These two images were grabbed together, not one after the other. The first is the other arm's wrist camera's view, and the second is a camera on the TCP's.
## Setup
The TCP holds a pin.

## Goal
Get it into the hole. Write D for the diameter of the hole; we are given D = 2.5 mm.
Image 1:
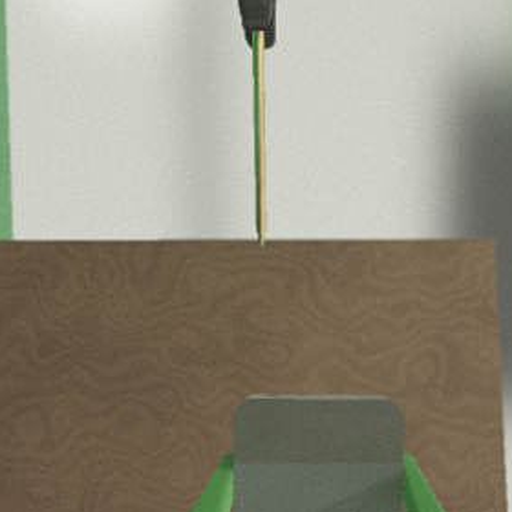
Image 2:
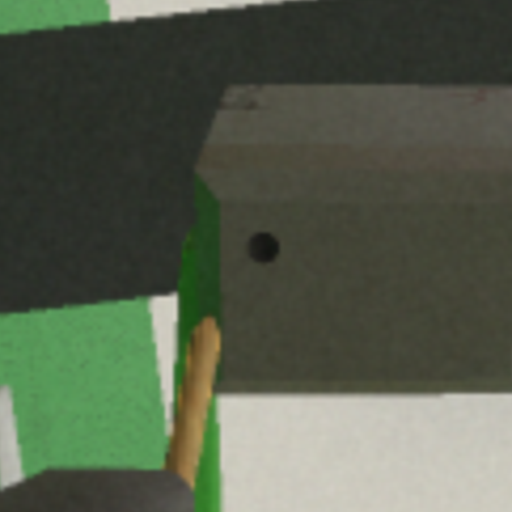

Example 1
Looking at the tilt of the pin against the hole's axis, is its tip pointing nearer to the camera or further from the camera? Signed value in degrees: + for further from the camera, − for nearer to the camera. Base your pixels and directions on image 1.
9
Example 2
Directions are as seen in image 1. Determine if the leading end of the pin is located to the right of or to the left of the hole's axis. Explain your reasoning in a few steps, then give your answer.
Tip at (261, 246), hole at (270, 395)
Gap along the axis ≈ 24.8 mm
Pushed straight in, it lands at (261, 394)
Its miss has a component of 8.8 px to the left
Scale that way ≈ 5.94 px/mm
Offset = 8.8 / 5.94 = 1.5 mm
Answer: Left
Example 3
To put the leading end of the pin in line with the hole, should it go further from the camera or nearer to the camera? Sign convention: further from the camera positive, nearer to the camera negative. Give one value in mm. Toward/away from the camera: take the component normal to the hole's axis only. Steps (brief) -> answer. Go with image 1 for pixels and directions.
Image 1: tip at (261, 246), hole at (270, 395)
Image 2: tip at (210, 317), hole at (263, 248)
Let g be the gap along the axis, d the offset away from image 1's camera, and s the offset to the right in image 1
s ≈ -1.5 mm
In image 1 it looks 24.9 mm out along the axis: 1.0 g + 0.05 d = 24.9
In image 2 it looks 5.0 mm out along the axis: 0.3 g - 0.92 d - 0.27 s = 5.0
Solving: g = 24.7 mm, d = 3.1 mm
Answer: -3.1
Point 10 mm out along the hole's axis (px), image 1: (270, 335)
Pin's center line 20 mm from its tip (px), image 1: (259, 119)
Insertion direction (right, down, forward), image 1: [-0.01, 0.99, 0.12]
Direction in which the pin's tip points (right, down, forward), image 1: [-0.01, 0.96, 0.27]
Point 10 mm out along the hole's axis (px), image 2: (253, 289)
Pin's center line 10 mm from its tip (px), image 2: (194, 395)
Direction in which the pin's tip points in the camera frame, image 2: [-0.06, -0.40, 0.91]
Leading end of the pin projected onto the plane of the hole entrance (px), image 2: (240, 210)
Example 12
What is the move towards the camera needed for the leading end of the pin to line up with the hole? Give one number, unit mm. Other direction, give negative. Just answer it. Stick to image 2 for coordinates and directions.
-2.4
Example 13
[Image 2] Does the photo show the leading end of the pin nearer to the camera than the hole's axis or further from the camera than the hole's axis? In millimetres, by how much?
2.4 mm nearer
